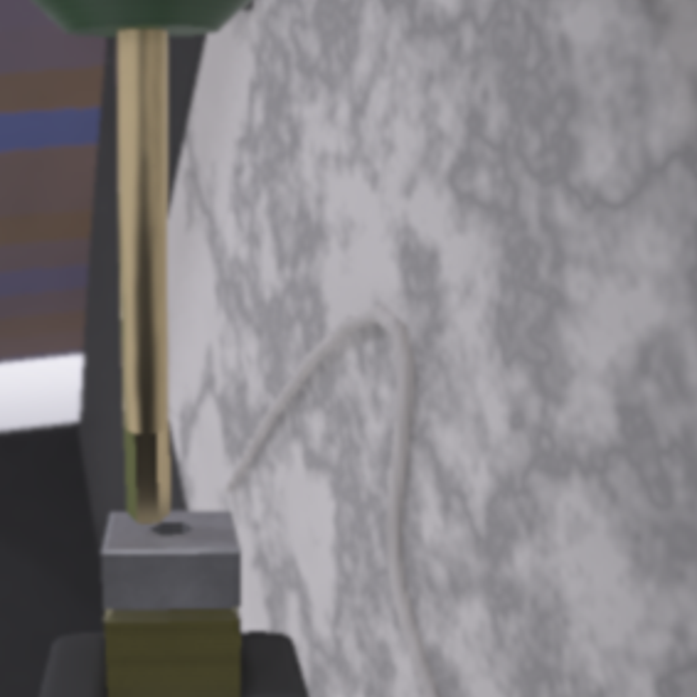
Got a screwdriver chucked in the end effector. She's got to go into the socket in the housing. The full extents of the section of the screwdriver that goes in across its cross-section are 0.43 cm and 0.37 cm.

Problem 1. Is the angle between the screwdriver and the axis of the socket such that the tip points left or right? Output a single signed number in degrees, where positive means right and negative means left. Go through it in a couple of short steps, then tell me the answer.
Tip at [148, 516]
30 mm back along its center line: [143, 216]
If it were straight, that would be at [144, 213]
The difference has a component of 0.3 px left
At about 10.82 px/mm, that's 0.3 / 10.82 = 0.0 mm
Its rear end leans asin(0.0 / 30) = 0° that way
Answer: 0

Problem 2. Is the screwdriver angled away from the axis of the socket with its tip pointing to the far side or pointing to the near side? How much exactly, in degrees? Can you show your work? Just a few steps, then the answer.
If it were straight, the screwdriver would be seen about 72° from end-on
It's seen about 61° from end-on
Its rear end leans 72 - 61 = 11° to the near side, so its tip points to the far side
Answer: 11 degrees to the far side
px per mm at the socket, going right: 9.8
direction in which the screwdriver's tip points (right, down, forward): [0.00, 0.95, 0.32]
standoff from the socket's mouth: 1.6 mm
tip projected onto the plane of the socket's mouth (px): [148, 531]
